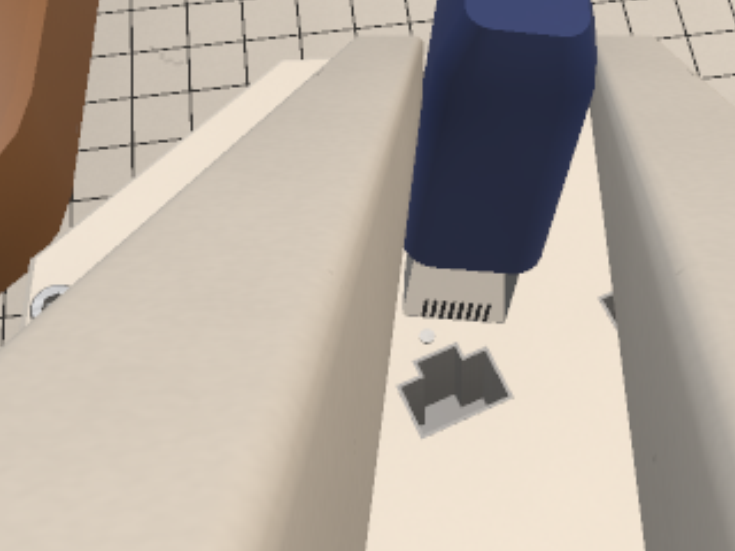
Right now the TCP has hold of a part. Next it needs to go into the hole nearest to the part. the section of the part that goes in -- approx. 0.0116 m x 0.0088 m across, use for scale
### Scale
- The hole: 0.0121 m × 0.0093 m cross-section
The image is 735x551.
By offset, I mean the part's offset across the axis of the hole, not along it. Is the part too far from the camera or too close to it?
Too far from the camera, by 1 mm.

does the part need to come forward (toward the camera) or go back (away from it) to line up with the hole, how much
forward, 1 mm

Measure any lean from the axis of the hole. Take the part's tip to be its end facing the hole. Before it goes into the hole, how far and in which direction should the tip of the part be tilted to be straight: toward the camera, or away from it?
4° away from the camera

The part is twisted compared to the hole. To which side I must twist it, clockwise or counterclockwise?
Counterclockwise

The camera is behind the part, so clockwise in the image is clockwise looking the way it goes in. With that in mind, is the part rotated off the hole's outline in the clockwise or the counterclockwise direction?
It's rotated off in the clockwise direction.

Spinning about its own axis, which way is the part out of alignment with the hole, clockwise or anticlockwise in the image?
It's out clockwise.

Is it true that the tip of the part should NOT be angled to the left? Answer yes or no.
yes

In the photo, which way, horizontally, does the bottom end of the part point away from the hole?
Left
